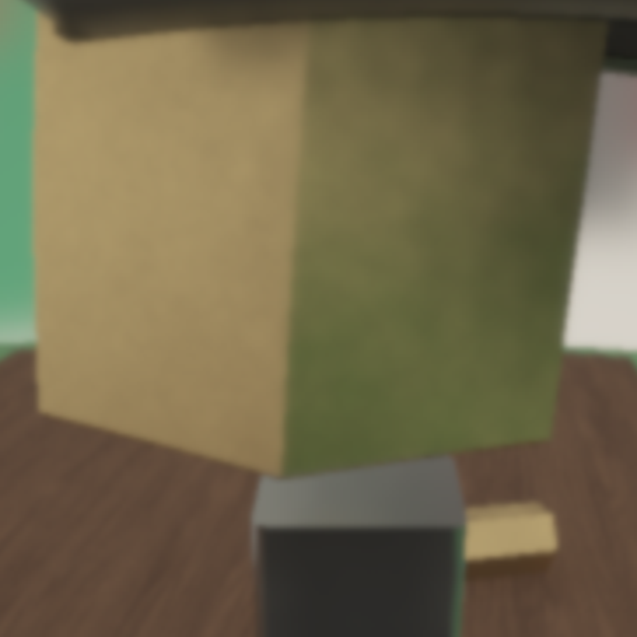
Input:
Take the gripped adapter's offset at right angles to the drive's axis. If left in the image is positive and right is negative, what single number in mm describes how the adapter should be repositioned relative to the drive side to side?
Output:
-3.6 mm

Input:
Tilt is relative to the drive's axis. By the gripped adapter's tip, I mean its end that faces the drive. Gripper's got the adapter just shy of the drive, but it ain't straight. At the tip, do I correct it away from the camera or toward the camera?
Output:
Toward

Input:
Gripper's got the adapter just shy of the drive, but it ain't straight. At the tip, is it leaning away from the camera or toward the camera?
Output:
Away

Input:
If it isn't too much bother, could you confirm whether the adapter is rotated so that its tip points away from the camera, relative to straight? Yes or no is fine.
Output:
Yes

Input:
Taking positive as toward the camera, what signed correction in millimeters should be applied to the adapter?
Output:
-3.7 mm

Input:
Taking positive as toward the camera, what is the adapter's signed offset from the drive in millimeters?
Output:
+3.7 mm

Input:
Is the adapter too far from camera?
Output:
No

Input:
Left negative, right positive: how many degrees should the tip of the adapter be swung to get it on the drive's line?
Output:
3.2°

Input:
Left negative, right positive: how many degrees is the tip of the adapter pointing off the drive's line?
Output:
-3.2°
